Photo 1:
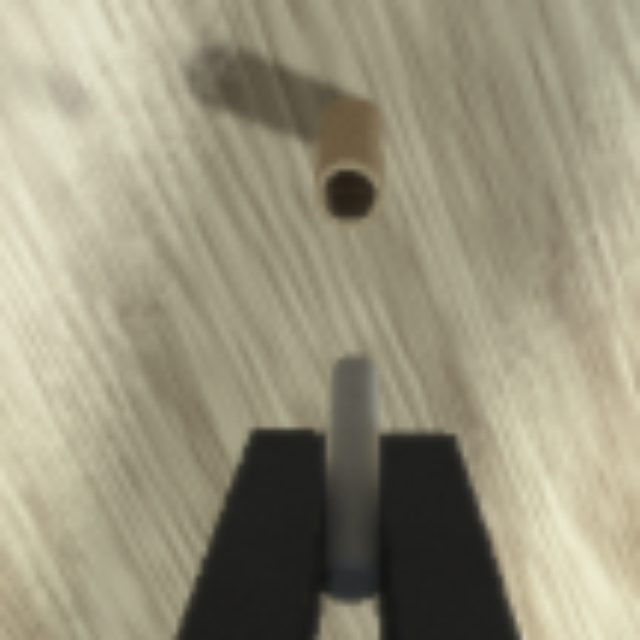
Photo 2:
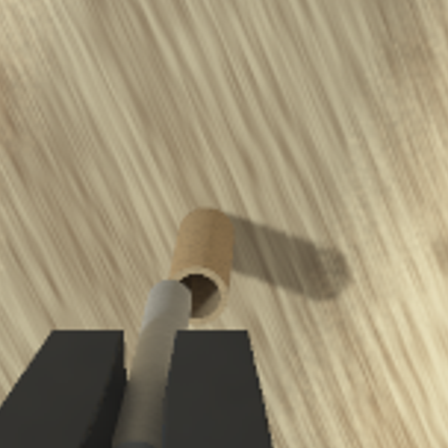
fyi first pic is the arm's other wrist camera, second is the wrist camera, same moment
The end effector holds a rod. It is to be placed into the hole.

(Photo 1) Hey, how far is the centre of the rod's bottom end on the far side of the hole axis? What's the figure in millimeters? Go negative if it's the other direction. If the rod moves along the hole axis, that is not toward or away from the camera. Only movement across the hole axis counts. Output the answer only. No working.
13
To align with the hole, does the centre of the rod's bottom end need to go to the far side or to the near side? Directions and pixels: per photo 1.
Near side
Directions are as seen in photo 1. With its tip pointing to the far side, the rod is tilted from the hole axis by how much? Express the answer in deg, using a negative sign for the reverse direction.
0.0
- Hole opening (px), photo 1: (348, 195)
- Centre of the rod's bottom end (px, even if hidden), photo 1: (354, 372)
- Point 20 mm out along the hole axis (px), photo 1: (347, 246)
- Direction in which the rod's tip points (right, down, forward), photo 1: [0.00, -0.54, 0.84]
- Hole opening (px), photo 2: (196, 296)
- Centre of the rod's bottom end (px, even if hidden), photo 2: (170, 297)
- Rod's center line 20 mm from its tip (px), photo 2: (159, 353)
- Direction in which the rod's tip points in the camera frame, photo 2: [0.00, -0.43, 0.90]
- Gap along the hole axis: 33 mm
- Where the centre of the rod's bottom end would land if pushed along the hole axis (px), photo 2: (185, 224)
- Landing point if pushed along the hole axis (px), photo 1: (356, 275)
